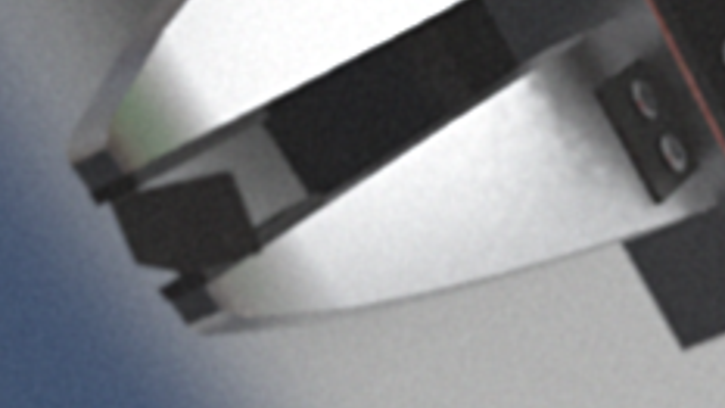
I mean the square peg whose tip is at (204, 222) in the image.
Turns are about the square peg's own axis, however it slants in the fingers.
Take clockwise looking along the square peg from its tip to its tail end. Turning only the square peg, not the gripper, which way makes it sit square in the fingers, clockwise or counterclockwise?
counterclockwise
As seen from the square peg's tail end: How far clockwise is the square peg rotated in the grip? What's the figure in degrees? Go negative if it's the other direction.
-13.5
